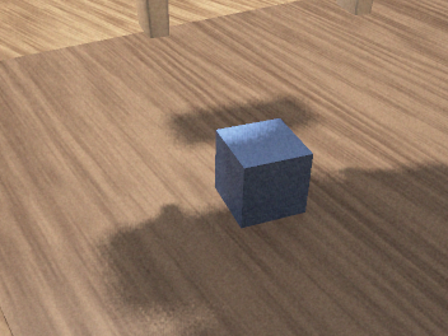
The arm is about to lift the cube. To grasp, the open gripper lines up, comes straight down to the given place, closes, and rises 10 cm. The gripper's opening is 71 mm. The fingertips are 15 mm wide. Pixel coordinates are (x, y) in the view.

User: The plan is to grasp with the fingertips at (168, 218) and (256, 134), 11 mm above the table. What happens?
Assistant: It slips out as the fingers close.
